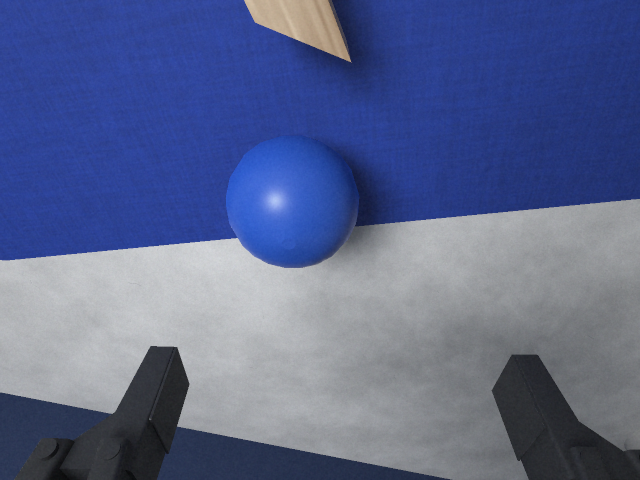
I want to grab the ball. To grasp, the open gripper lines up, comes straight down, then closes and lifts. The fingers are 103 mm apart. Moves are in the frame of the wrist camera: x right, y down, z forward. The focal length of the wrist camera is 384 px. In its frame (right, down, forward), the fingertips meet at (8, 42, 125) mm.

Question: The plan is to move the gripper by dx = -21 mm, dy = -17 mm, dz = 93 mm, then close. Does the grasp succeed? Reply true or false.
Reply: false

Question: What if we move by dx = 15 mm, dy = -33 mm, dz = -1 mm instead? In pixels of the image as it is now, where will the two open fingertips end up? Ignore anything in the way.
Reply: (229, 262) and (547, 270)

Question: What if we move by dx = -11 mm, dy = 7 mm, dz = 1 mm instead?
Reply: (150, 387) and (464, 394)
